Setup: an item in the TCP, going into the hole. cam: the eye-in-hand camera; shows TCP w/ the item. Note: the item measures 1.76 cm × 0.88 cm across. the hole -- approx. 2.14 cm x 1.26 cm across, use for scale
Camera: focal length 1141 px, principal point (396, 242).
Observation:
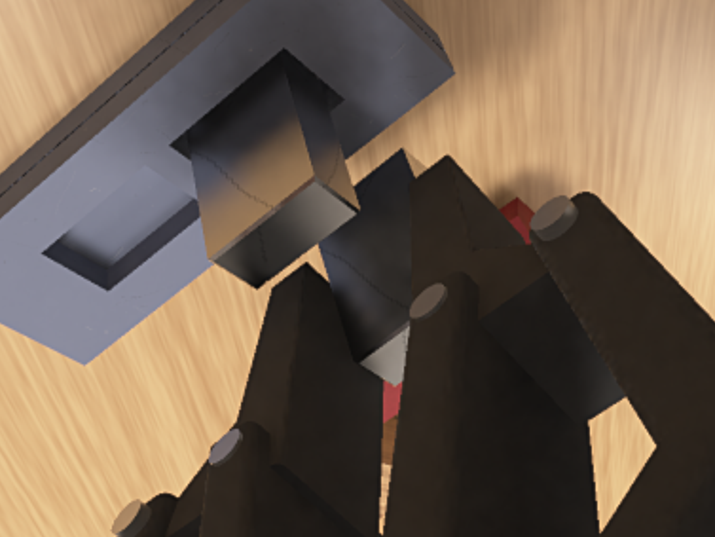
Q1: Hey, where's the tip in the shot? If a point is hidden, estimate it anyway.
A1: (373, 196)

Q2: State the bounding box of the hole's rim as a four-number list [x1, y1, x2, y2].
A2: [40, 165, 210, 291]

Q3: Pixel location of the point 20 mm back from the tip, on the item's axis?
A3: (409, 293)

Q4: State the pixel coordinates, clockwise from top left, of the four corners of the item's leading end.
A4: (313, 217), (401, 148), (433, 175), (347, 242)

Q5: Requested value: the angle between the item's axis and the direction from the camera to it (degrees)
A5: 44 degrees

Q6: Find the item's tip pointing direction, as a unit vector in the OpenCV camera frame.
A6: [-0.26, -0.68, 0.69]

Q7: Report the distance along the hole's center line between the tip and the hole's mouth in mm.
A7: 2.6 mm

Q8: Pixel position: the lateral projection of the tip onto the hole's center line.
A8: (127, 243)

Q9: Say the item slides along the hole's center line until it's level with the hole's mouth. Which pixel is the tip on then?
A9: (369, 185)

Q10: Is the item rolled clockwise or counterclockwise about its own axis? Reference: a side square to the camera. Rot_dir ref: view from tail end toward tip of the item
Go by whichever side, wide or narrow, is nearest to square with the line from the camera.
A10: Counterclockwise
